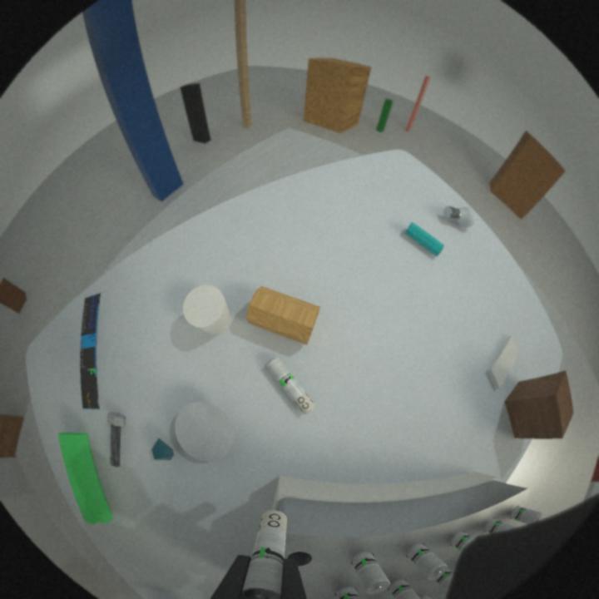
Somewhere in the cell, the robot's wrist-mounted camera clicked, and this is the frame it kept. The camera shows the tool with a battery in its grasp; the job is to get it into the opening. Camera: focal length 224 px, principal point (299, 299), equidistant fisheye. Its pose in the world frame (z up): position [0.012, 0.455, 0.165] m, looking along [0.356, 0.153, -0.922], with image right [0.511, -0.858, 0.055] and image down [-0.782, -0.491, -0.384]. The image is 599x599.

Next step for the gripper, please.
Swing the battery's tail end 3 degrees right and 6 degrees to the near side, pivoting on its tip. Shift the battery 10.5 mm right and 28.3 mm to the far side. Then push it straight in.
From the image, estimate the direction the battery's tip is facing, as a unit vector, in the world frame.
[0.12, 0.01, -0.99]
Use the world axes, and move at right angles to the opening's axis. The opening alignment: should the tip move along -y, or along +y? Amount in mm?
23.5 mm -y
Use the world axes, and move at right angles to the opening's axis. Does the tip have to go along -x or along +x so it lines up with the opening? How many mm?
19.0 mm -x
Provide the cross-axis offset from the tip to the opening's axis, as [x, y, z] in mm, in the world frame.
[-19.0, -23.5, 0.0]
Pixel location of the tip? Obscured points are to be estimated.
(274, 518)
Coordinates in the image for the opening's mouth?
(299, 559)
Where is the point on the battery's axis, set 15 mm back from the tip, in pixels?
(271, 539)
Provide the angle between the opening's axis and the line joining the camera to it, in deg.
44
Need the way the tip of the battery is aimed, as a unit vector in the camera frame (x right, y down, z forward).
[-0.01, 0.28, 0.96]
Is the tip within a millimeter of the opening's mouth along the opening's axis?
Yes
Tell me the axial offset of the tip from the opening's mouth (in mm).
0.7
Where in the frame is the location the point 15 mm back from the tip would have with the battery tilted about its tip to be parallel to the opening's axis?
(272, 536)
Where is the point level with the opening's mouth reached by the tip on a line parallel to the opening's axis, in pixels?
(274, 517)
